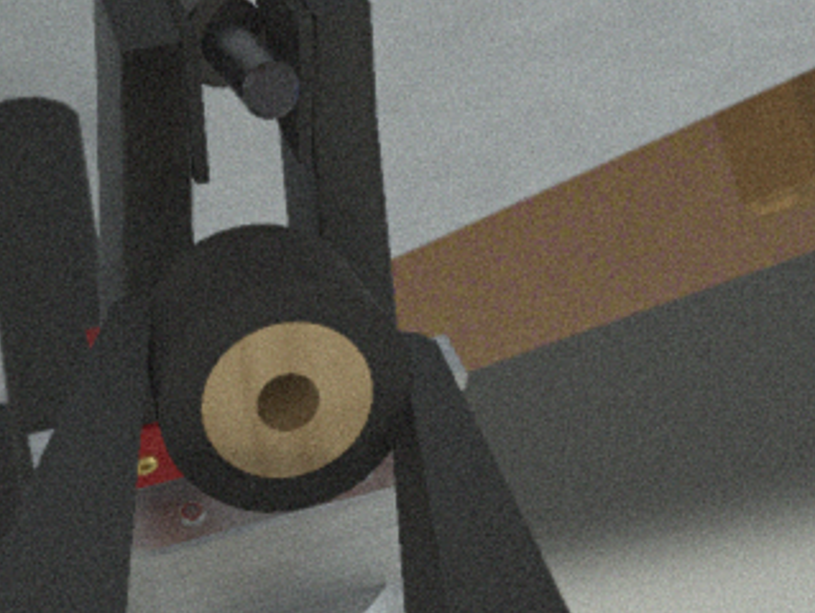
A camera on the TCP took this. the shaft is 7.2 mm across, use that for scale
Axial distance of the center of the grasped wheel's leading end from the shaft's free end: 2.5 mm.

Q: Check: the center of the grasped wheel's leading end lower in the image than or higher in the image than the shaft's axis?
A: lower
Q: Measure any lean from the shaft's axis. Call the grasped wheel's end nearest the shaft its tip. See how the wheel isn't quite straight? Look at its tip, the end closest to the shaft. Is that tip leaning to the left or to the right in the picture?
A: Right
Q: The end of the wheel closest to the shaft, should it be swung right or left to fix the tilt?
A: It should be swung left.
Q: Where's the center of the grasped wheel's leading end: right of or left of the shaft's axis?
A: left
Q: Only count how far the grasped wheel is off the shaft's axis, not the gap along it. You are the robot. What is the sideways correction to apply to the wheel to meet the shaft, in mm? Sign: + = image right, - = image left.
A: +2.8 mm
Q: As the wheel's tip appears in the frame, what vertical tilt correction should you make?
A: Tip tilted up
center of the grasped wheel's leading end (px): [253, 330]
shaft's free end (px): [272, 92]
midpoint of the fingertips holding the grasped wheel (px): [272, 329]
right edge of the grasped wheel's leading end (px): [362, 320]
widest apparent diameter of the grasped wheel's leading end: 225 px
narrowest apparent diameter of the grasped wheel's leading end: 202 px
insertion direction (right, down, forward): [-0.23, -0.49, 0.84]
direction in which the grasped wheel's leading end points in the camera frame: [-0.18, -0.43, 0.88]
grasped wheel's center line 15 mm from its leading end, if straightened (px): [283, 386]
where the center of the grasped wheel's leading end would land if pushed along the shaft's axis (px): [249, 321]
